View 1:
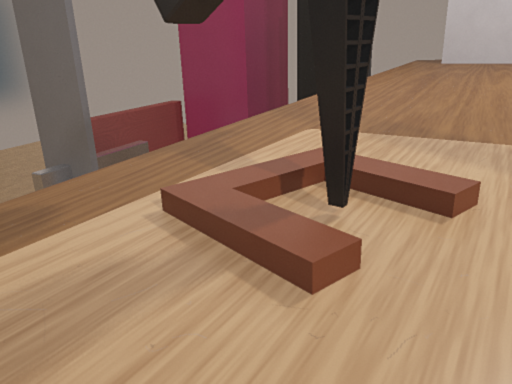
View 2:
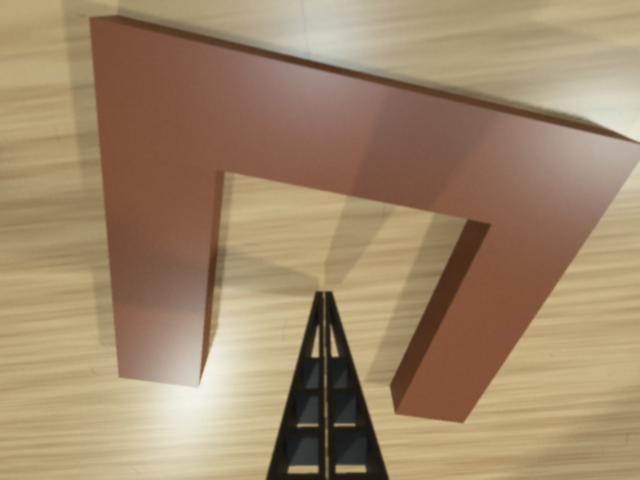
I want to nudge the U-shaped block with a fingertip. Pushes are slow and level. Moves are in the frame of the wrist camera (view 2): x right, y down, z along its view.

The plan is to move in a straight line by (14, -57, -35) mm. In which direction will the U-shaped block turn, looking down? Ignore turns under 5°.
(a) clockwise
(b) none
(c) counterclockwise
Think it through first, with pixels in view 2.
The push goes from (324, 301) to (380, 90).
In view 2, it goes mostly up.
The center of mass is at (341, 242).
The push's line passes through the center of mass.
Pushing up, through the center of mass, slides it with almost no turn.
Answer: b

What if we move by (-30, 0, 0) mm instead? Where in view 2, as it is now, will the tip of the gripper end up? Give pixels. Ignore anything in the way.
(236, 301)

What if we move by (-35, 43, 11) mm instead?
(228, 415)
